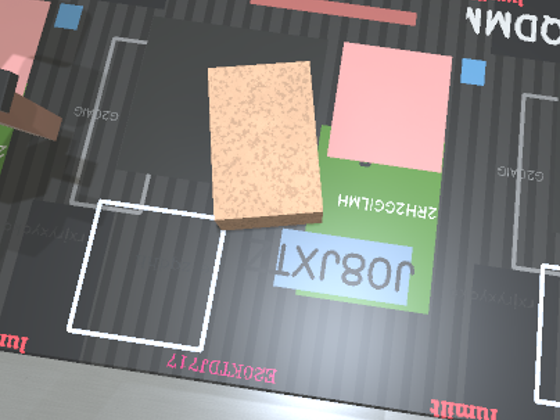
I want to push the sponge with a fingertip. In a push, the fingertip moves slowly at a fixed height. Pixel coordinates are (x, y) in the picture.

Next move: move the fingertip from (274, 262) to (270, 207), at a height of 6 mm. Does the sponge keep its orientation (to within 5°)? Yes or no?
Yes
